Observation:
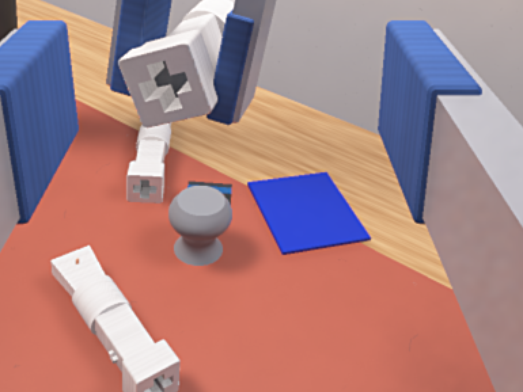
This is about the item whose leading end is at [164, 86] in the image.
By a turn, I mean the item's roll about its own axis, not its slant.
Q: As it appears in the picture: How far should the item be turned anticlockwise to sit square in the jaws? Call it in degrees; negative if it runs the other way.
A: -30
